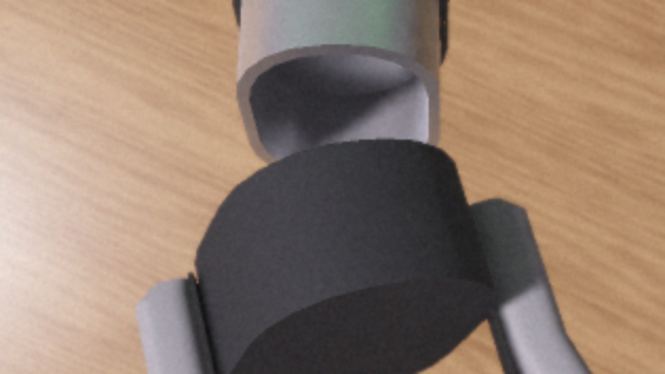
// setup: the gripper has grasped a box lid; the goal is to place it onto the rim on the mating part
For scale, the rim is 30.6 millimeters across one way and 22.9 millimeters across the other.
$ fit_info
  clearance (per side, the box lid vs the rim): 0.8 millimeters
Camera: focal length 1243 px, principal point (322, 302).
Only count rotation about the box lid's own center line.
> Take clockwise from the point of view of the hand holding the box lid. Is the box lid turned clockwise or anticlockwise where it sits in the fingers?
clockwise

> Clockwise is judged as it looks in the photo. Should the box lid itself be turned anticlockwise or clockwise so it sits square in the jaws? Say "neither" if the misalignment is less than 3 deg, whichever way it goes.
anticlockwise

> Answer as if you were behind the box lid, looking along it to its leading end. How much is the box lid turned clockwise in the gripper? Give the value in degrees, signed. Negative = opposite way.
+24
